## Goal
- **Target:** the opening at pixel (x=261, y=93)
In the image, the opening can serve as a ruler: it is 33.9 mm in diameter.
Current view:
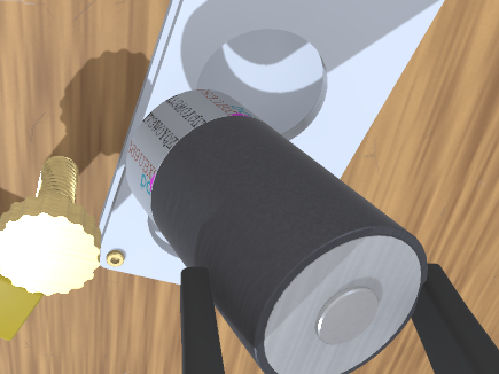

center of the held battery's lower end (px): (190, 155)
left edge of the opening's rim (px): (197, 109)
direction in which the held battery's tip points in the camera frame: [-0.35, -0.52, 0.78]
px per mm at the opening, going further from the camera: 3.5
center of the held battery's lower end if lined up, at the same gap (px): (275, 133)
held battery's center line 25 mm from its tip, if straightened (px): (198, 218)
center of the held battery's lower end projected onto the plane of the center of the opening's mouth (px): (184, 113)
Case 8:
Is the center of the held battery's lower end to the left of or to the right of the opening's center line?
left
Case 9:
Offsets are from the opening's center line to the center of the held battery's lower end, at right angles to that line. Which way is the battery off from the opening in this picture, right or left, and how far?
Left, 20.3 mm
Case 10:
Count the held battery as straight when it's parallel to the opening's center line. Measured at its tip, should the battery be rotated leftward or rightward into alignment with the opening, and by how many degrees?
Rightward, 21°
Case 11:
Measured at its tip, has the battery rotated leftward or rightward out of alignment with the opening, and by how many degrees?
Leftward, 21°
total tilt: 21°
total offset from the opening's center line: 20.3 mm
